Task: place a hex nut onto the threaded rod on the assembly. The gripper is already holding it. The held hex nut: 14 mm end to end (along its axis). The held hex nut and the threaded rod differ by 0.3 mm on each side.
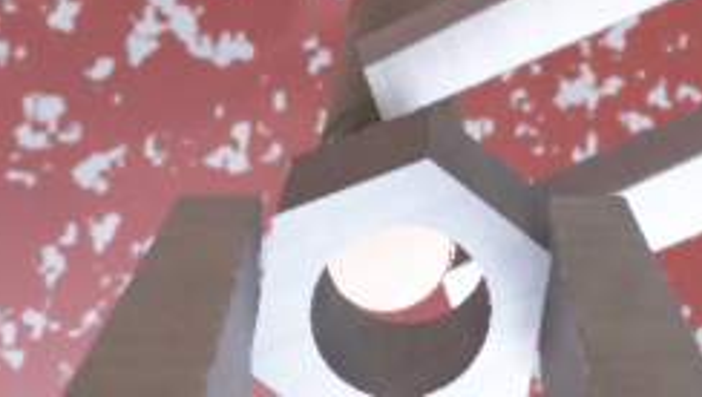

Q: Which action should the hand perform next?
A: Swing the hex nut's rear end 6 degrees toward the camera, pivoting on its leading end. Move the hex nut 2.1 mm left and 7.9 mm away from the camera. Then slide it straight on.
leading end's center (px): [407, 244]
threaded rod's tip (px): [387, 247]
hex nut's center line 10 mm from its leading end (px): [402, 293]
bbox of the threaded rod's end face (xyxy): [324, 184, 449, 310]
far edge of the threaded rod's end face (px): [384, 310]
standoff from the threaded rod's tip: 20.5 mm
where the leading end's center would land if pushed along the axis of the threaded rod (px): [408, 179]
